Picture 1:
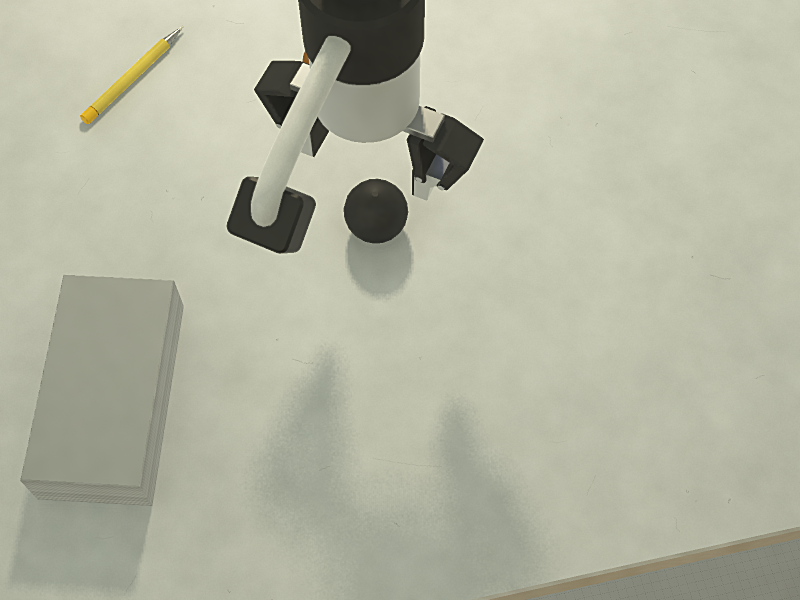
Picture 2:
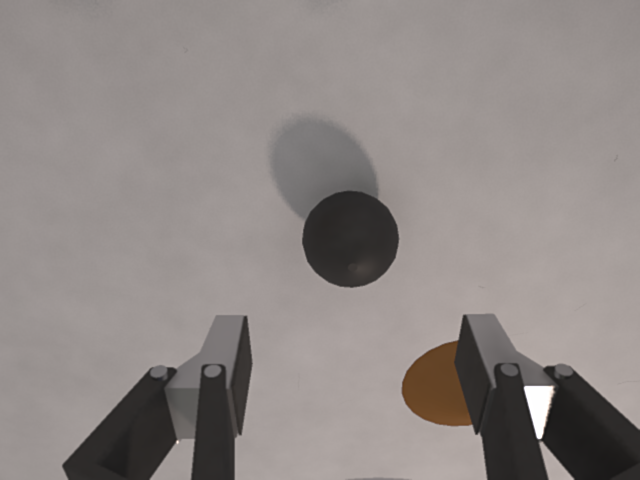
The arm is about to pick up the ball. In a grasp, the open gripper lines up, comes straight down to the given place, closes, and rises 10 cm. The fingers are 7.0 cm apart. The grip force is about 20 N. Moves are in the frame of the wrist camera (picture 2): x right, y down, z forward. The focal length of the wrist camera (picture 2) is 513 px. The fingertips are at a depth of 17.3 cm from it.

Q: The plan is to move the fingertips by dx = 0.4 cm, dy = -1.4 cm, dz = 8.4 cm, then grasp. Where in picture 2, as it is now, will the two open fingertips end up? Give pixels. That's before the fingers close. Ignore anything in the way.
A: (281, 279) and (421, 279)

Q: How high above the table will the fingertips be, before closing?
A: 2.4 cm

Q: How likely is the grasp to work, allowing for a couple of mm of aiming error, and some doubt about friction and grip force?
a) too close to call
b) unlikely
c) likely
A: a

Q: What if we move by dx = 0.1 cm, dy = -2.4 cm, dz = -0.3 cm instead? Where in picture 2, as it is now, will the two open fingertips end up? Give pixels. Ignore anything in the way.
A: (251, 269) and (462, 268)

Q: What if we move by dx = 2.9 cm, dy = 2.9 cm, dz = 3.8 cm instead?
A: (333, 391) and (504, 391)

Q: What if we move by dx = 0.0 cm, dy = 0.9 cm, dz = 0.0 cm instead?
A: (250, 367) and (458, 366)

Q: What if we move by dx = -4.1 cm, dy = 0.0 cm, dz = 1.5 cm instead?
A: (143, 331) and (333, 330)

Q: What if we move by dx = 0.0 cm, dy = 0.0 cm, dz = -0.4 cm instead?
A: (248, 342) and (461, 341)

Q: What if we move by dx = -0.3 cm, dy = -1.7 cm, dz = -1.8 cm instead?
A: (231, 297) and (463, 295)

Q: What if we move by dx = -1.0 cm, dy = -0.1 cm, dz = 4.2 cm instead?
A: (239, 317) and (406, 316)
